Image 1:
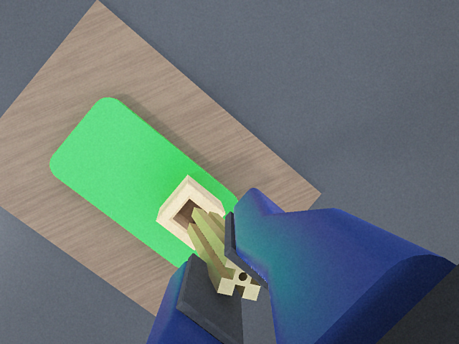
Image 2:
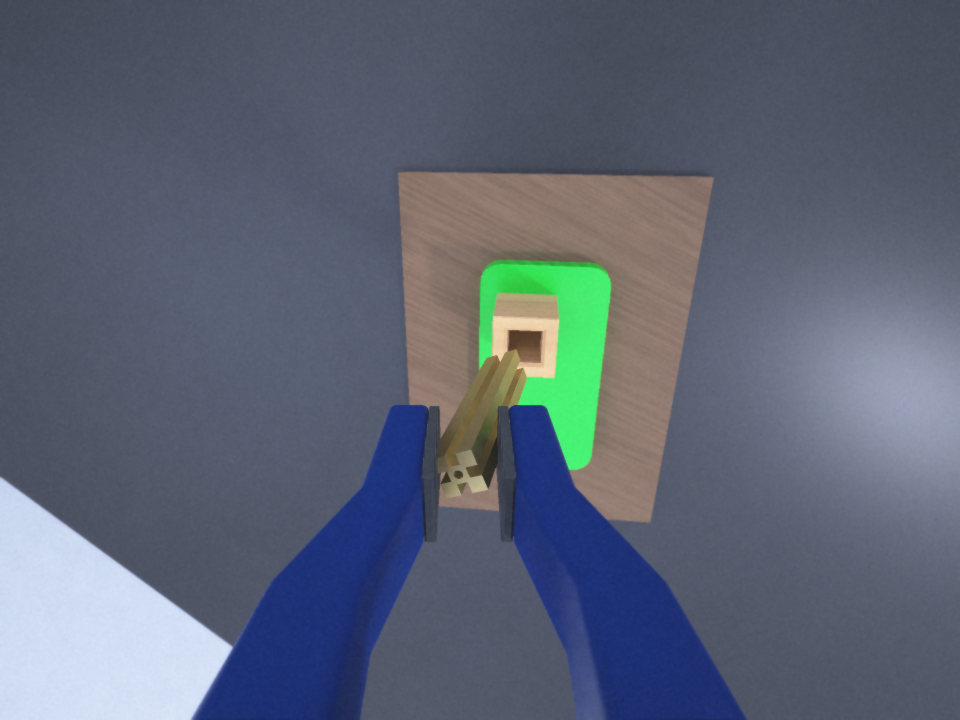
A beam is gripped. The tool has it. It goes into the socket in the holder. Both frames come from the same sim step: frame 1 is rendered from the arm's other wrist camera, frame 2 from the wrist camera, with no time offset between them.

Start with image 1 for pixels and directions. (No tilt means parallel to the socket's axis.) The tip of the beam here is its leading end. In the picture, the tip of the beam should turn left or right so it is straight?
right

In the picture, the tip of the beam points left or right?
left

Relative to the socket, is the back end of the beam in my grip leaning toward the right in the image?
Yes

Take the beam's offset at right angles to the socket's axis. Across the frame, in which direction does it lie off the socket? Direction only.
right

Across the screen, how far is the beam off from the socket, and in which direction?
4.2 mm to the right

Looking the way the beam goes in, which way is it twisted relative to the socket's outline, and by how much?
Counterclockwise, 23°

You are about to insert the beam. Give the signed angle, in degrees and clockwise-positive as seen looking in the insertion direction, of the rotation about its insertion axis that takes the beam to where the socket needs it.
+23°

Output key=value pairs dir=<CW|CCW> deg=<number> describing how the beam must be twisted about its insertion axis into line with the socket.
dir=CW deg=23

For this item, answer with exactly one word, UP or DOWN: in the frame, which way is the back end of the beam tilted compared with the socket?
UP

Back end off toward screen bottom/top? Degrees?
Toward screen top, 3°

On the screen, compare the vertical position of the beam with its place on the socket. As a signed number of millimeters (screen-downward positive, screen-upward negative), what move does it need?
+3.0 mm

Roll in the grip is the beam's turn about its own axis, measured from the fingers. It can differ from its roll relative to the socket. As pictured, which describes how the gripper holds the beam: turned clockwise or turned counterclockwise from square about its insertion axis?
It's held turned counterclockwise from square.
